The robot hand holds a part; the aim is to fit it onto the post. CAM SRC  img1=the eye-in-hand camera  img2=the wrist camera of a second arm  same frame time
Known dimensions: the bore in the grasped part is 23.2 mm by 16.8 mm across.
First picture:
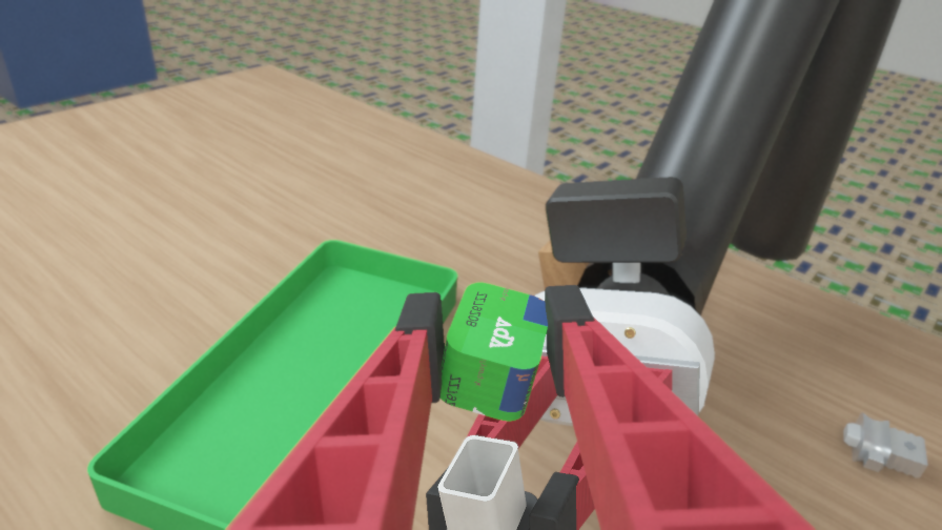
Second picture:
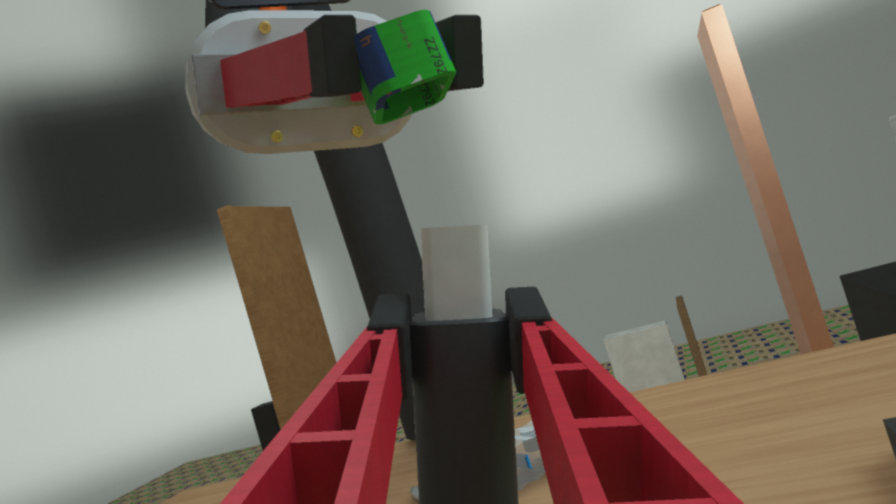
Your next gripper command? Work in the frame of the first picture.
Tilt the part's rear end 17° left and 10° away from the camera, pivoting on its leading end. Twist it 10° clockwise, as seen from its rear end. Shift the part 6.5 mm left and 6.2 mm away from the camera. Then guide it straight on.
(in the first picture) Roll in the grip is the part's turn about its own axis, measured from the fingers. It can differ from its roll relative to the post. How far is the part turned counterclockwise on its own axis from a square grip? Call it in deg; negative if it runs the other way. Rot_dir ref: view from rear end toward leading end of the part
-13
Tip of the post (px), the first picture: (478, 466)
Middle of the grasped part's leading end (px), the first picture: (488, 374)
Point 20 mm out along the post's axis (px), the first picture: (467, 408)
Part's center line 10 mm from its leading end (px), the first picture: (495, 343)
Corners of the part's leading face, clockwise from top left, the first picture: (459, 328), (538, 350), (521, 426), (431, 401)
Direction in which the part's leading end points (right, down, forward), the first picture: [-0.16, 0.82, 0.55]
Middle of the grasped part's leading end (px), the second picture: (413, 100)
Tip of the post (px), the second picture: (454, 228)
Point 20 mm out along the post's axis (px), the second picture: (449, 149)
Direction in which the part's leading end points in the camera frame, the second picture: [0.38, 0.92, -0.01]
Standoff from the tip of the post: 33.8 mm
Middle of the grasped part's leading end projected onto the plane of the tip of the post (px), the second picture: (420, 230)
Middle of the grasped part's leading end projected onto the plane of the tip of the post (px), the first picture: (505, 477)
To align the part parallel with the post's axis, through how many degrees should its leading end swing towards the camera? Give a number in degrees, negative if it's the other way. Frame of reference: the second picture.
-1
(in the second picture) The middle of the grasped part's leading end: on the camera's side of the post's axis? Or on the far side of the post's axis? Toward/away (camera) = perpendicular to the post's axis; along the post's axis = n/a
Far side
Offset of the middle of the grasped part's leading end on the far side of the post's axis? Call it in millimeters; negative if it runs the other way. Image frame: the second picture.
2.6
